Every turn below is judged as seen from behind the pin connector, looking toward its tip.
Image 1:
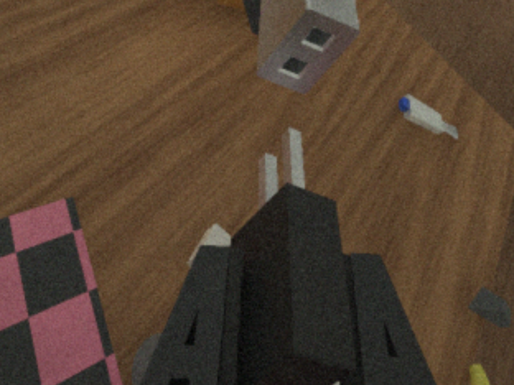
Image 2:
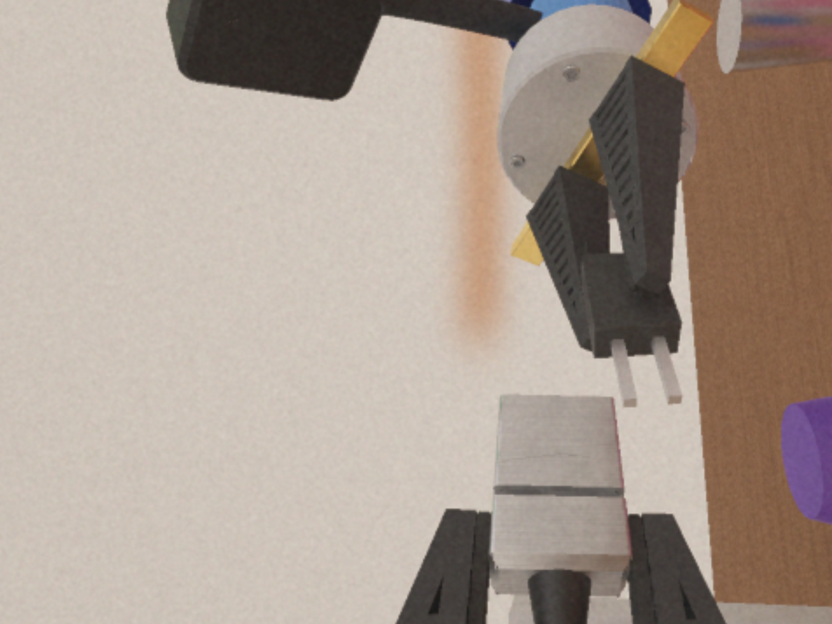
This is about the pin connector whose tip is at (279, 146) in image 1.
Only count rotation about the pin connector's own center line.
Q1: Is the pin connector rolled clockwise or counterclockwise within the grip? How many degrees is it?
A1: 29.4° clockwise
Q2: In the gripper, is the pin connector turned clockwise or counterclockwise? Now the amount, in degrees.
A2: 29.4° clockwise
